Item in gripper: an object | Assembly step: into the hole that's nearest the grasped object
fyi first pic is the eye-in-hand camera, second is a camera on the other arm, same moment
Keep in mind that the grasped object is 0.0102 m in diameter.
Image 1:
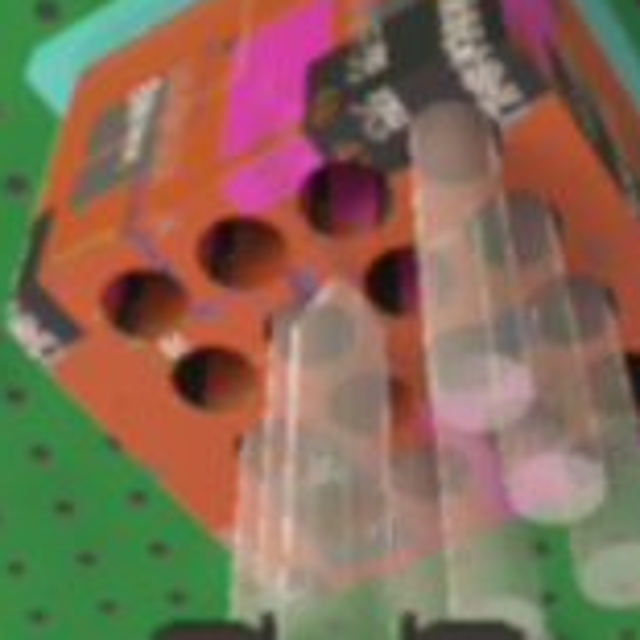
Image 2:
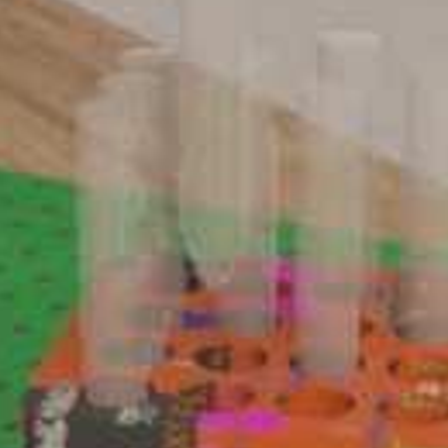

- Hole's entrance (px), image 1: (345, 200)
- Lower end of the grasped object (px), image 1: (338, 286)
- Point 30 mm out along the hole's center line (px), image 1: (346, 352)
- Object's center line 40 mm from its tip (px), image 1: (338, 543)
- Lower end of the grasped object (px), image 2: (215, 287)
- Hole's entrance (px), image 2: (214, 396)
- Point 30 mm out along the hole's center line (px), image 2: (212, 214)
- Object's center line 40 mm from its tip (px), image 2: (212, 33)
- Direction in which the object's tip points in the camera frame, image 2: [0.02, 0.96, 0.28]
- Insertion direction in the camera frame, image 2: [0.02, 0.96, 0.28]
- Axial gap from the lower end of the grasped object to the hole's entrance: 18.5 mm
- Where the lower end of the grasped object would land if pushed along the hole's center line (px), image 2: (216, 398)
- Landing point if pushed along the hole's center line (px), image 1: (338, 197)
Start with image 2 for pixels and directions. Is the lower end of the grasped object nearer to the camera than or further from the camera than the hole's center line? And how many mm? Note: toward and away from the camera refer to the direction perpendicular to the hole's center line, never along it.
Nearer, 0.9 mm
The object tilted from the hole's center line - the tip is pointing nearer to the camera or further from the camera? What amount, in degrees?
0°
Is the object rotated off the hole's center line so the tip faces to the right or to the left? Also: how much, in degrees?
0°
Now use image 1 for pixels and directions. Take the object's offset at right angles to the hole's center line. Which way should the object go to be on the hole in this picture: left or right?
right
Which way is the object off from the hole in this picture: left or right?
left
